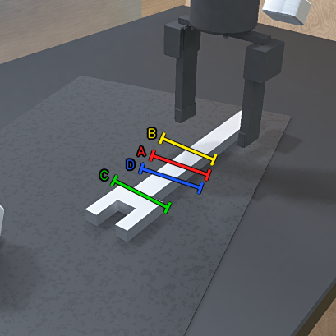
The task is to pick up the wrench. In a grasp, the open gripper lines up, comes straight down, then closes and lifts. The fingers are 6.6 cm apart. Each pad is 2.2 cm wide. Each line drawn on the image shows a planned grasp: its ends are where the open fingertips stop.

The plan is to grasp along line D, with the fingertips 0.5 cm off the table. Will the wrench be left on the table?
No
